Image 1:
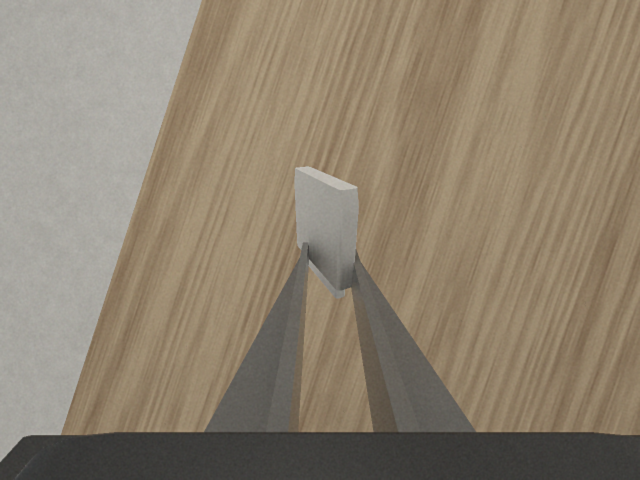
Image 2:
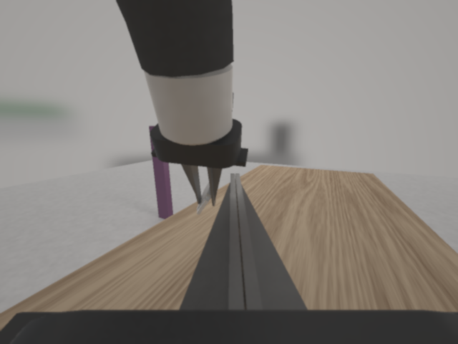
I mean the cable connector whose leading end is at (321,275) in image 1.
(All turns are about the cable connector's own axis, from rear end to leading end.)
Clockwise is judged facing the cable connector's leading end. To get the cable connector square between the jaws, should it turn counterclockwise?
yes
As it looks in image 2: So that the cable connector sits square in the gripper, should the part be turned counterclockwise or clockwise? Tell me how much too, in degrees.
26.2° counterclockwise
